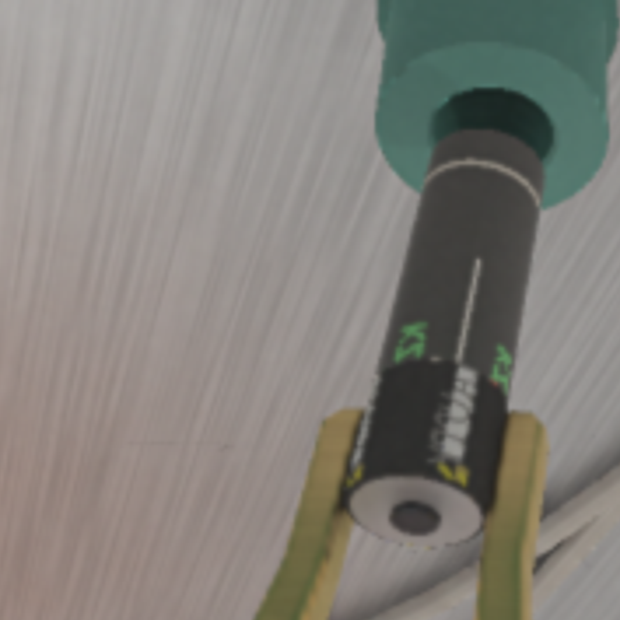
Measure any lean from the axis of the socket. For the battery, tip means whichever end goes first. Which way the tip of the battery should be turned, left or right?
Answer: It should be turned to the left.

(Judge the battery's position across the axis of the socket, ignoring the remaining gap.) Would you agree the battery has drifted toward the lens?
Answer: Yes
